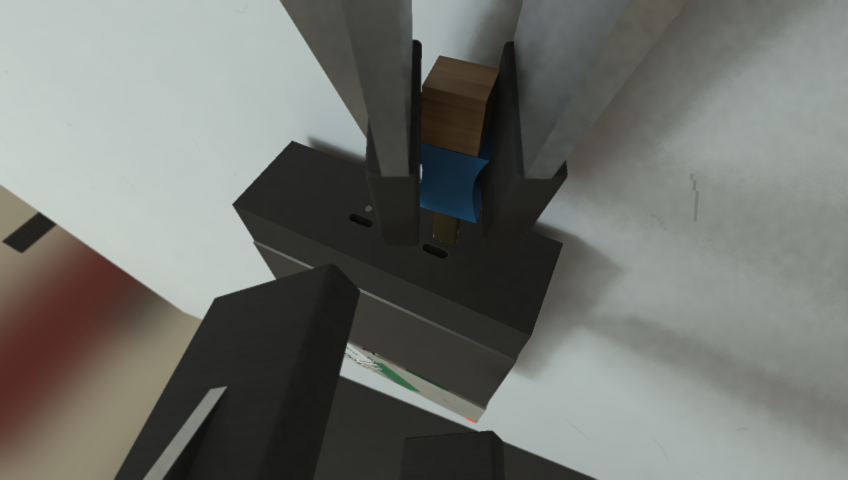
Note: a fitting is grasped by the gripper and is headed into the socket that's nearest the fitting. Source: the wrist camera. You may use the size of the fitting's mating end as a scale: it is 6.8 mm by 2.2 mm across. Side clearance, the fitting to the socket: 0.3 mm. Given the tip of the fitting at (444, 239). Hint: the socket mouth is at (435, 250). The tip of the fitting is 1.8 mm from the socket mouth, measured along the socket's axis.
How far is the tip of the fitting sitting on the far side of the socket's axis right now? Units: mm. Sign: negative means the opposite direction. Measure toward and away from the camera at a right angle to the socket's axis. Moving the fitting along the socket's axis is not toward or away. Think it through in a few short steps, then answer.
Tip at (444, 239), socket at (435, 250)
Gap along the axis ≈ 1.8 mm
Pushed straight in, it lands at (444, 242)
Its miss has a component of 8.9 px away from the camera
Scale that way ≈ 3.07 px/mm
Offset = 8.9 / 3.07 = 2.9 mm
So: 2.9
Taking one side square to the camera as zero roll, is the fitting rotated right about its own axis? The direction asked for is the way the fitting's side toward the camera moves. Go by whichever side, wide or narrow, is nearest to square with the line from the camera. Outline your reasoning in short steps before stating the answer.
Across its tip, its midline runs from (433, 235) to (456, 242)
Square to the camera, that would run from (432, 237) to (457, 240)
So it's rolled about 13° left
So: no
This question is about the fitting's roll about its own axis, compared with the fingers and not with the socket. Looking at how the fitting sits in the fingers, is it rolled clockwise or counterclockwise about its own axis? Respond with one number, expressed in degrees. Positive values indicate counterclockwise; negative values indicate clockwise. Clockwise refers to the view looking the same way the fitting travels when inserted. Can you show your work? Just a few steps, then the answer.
Across its tip, its midline runs from (433, 235) to (456, 242)
Square in the fingers, that would run from (432, 238) to (457, 239)
So it's rolled about 19° clockwise
So: -19
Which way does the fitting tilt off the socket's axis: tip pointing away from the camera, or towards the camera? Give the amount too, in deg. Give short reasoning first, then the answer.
Tip at (444, 239)
50 mm back along its center line: (461, 79)
If it were straight, that would be at (461, 79)
The difference has a component of 0.0 px towards the camera
At about 3.64 px/mm, that's 0.0 / 3.64 = 0.0 mm
Its back end leans asin(0.0 / 50) = 0° that way
So: 0 deg
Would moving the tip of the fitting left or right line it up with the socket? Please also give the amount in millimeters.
2.3 mm left
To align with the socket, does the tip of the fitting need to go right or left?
left
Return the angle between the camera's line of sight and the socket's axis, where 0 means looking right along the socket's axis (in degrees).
32
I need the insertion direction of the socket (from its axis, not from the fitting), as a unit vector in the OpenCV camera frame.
[-0.01, 0.54, 0.84]
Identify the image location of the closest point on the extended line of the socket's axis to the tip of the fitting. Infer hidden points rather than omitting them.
(435, 247)
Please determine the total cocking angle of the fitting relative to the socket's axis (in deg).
0
